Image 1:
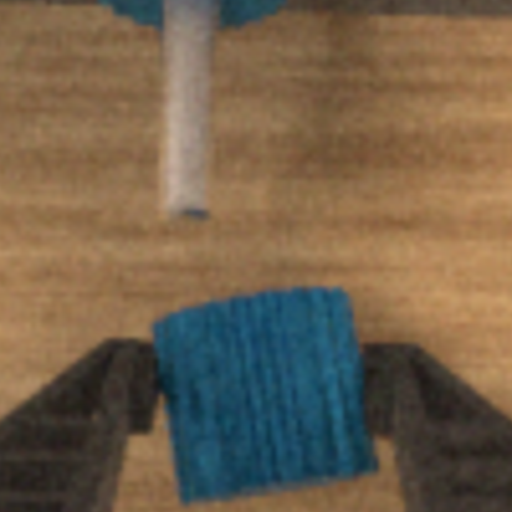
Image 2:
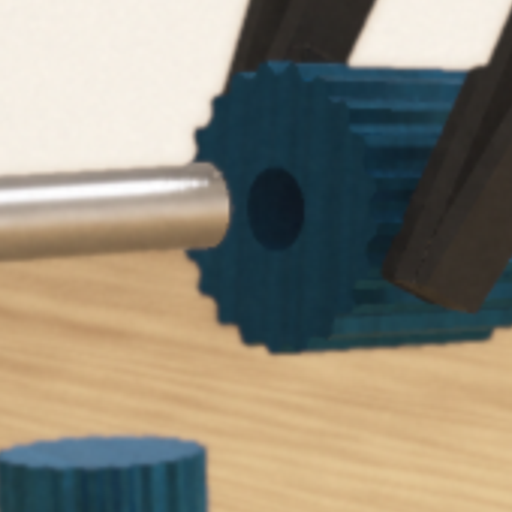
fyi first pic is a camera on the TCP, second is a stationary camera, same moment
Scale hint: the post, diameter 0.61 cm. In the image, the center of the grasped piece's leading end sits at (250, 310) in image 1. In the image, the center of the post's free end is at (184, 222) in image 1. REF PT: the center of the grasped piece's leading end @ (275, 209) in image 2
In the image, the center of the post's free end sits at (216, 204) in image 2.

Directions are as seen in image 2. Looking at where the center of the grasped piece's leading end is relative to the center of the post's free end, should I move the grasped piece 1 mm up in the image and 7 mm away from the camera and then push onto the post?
Not yet. That move goes the wrong way. Swing the grasped piece's rear end 2° up in the image and 11° towards the camera, pivoting on its leading end. Move the grasped piece 1 mm up in the image and 7 mm towards the camera. Then push it straight on.
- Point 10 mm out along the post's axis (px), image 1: (182, 311)
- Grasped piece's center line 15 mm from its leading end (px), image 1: (272, 445)
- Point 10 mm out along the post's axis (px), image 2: (335, 196)
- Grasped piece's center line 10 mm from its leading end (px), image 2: (373, 207)
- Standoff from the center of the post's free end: 9 mm
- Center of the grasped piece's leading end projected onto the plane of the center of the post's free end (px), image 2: (164, 216)
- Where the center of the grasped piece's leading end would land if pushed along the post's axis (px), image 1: (251, 227)
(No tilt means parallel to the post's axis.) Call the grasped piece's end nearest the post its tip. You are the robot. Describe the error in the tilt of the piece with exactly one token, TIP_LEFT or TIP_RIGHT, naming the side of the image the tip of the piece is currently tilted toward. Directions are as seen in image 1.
TIP_LEFT
